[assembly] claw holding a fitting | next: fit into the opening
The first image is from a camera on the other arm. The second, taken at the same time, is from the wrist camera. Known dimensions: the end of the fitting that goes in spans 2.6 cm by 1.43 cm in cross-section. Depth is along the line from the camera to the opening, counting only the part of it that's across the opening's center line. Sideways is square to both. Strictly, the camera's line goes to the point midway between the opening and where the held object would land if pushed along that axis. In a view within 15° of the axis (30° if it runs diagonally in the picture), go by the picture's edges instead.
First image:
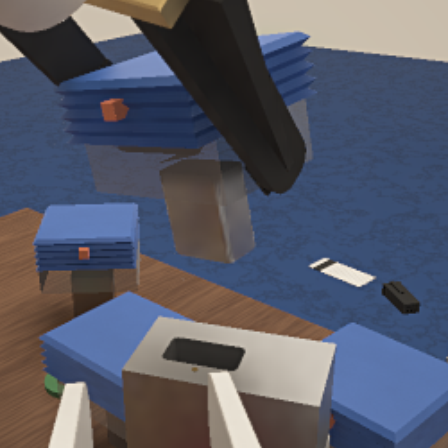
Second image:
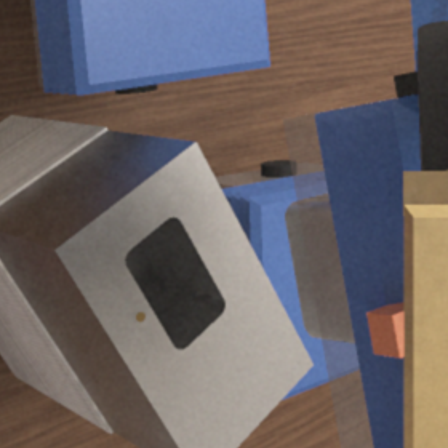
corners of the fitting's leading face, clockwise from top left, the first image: (175, 253), (201, 238), (256, 247), (230, 264)
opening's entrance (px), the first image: (203, 353)
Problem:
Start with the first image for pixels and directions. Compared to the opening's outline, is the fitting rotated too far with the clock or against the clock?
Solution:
with
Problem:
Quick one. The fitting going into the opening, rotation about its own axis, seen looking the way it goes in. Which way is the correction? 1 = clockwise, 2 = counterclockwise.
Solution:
2
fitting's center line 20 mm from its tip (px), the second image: (387, 264)
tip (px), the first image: (215, 250)
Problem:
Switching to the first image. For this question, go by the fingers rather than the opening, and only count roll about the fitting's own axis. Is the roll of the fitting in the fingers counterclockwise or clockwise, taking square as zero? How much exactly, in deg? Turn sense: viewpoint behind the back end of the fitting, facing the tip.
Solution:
clockwise, 2 degrees
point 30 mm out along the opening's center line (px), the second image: (264, 312)
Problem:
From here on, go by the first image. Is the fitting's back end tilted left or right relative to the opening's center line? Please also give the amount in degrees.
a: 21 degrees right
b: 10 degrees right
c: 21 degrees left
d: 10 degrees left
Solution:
d
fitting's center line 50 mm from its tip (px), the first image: (187, 105)
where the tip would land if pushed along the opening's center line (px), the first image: (215, 331)
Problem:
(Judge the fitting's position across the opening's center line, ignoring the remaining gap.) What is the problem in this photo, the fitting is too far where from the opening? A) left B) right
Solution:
B
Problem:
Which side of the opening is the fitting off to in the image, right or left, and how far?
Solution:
Right, 4.1 mm
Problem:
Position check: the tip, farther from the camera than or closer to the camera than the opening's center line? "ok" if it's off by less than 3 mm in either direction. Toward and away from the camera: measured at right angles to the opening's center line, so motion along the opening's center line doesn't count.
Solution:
farther
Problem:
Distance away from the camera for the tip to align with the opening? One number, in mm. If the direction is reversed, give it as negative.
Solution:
-14.2
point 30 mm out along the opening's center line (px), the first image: (202, 275)
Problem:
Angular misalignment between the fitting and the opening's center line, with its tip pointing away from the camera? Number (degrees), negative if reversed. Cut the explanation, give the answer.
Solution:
-3
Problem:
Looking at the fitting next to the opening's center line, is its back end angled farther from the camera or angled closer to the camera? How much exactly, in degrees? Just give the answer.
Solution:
farther, 3 degrees
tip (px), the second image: (322, 262)
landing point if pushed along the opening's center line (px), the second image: (228, 238)
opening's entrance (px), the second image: (177, 283)
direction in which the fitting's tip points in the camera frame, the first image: [0.21, 0.91, 0.37]
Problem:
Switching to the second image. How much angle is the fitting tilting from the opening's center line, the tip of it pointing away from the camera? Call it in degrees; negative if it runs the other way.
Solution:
8
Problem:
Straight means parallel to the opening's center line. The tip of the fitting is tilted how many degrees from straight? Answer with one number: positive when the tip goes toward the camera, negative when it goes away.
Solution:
-8°
